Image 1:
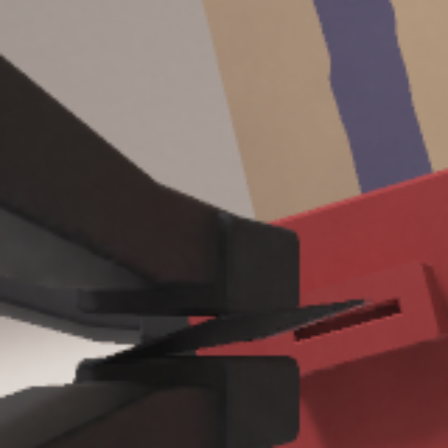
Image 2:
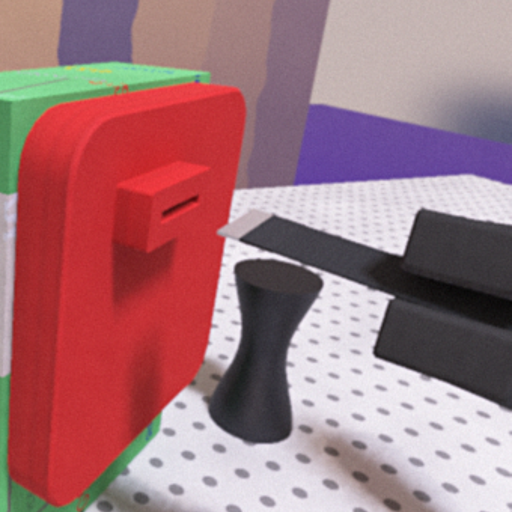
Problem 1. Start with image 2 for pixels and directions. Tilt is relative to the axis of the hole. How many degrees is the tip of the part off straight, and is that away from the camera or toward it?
2°, away from the camera
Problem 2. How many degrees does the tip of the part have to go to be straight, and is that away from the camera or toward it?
2°, toward the camera
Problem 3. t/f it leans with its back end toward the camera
true
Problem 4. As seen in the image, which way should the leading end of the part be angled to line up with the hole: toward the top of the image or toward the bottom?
bottom
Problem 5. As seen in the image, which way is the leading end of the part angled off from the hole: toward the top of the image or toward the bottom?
top
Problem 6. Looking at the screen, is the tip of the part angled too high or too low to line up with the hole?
Too high
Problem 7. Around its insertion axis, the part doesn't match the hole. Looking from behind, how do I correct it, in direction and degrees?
Clockwise by 3°
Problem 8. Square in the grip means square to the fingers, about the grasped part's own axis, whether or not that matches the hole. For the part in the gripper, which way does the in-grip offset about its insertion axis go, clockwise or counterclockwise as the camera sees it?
counterclockwise
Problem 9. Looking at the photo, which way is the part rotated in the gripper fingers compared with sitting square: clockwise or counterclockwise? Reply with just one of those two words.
counterclockwise
